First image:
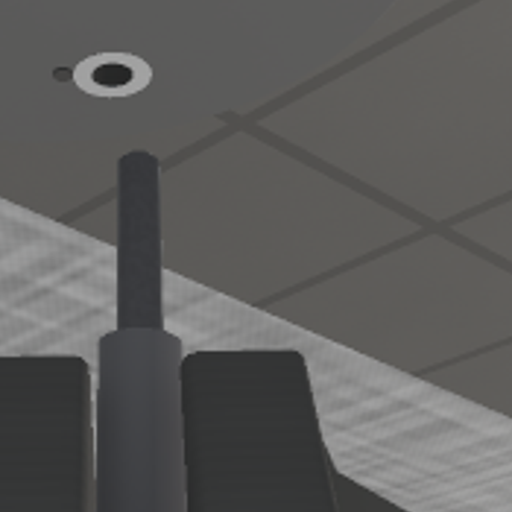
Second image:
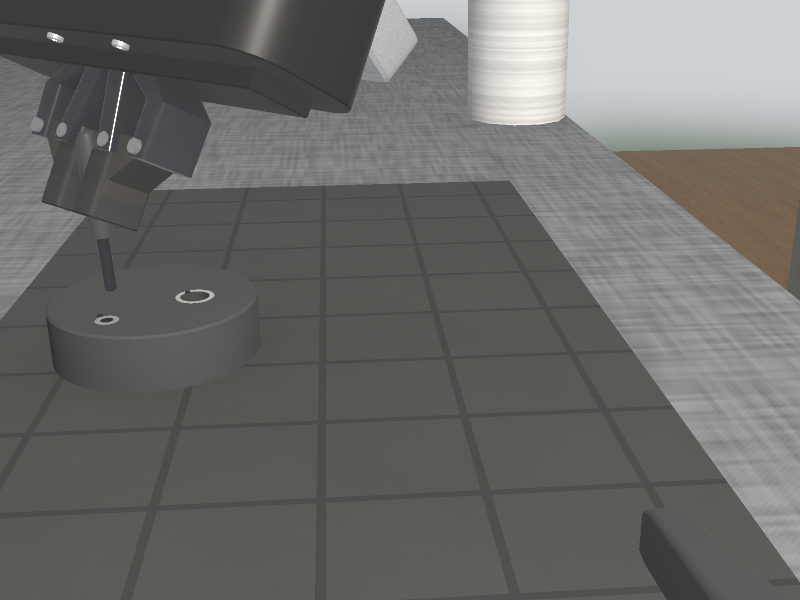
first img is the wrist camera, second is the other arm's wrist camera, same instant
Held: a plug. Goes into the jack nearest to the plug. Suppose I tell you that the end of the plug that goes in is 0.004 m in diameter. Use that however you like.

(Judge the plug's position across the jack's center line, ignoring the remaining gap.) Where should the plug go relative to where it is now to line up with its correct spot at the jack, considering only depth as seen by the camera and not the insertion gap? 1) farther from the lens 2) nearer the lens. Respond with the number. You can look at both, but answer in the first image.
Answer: 1
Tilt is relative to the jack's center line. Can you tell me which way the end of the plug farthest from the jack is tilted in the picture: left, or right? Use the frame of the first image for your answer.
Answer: Left
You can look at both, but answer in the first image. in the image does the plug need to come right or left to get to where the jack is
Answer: left
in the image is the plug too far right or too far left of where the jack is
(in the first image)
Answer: too far right
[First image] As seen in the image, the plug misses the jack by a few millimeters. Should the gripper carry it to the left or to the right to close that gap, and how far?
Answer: To the left, 2.2 mm
